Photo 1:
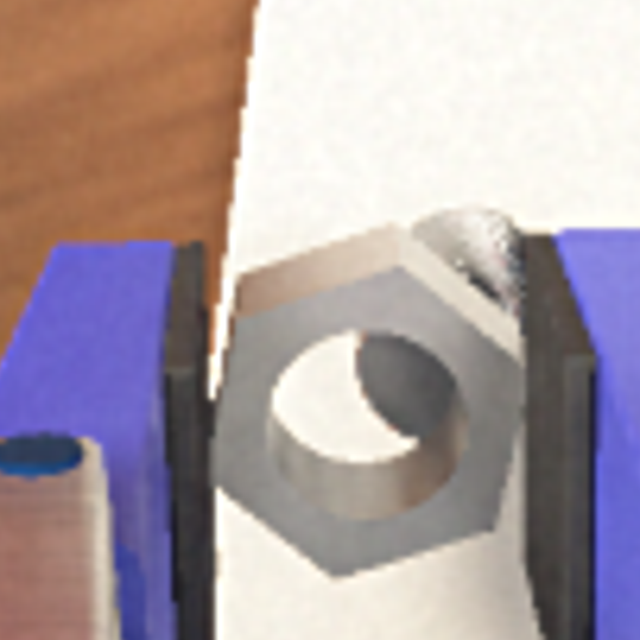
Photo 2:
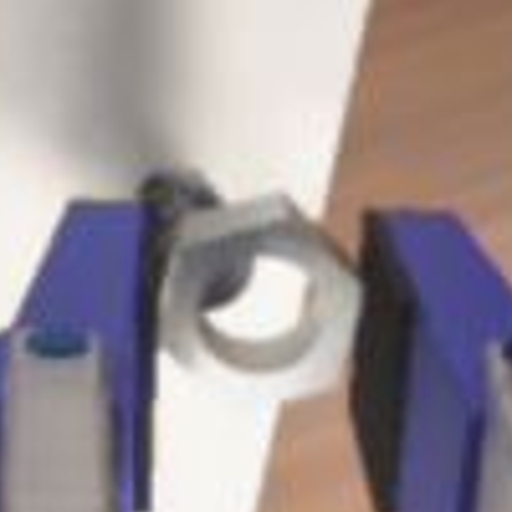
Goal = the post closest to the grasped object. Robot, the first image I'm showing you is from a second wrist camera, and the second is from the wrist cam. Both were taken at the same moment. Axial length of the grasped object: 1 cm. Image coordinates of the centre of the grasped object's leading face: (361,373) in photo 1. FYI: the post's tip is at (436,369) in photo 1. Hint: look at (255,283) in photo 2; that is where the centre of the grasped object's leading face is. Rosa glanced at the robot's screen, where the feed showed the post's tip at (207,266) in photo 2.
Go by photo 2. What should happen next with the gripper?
Swing the grasped object's back end 10° right, pivoting on its leading end. Shift the grasped object 4.6 mm left and 1.1 mm toward the top of the picture. Then guide it straight on.
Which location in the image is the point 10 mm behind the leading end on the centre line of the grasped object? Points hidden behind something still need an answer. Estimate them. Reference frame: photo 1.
(367,425)
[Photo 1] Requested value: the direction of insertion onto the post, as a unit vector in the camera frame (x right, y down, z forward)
[0.19, -0.34, 0.92]
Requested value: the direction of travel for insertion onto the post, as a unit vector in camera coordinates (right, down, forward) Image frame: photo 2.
[-0.23, -0.25, 0.94]
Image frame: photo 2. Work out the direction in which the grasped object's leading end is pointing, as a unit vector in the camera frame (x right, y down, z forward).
[-0.05, -0.26, 0.96]
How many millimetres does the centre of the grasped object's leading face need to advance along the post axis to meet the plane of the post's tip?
3.6 mm
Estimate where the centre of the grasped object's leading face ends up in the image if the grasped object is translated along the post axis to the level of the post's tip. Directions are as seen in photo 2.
(248,272)
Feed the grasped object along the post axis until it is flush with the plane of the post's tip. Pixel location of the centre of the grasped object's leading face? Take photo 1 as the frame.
(369,355)
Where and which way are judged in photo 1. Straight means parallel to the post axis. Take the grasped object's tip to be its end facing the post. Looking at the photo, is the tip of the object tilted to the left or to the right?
To the left.
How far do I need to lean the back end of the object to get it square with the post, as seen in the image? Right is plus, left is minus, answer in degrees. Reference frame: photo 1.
-9°
